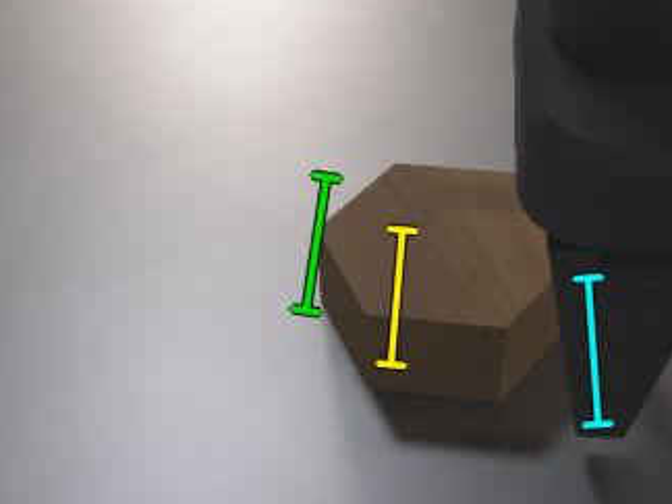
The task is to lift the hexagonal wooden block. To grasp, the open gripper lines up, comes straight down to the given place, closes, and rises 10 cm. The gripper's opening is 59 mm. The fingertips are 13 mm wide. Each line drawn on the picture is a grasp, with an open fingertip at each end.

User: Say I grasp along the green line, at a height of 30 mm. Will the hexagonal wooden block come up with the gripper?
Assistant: No.
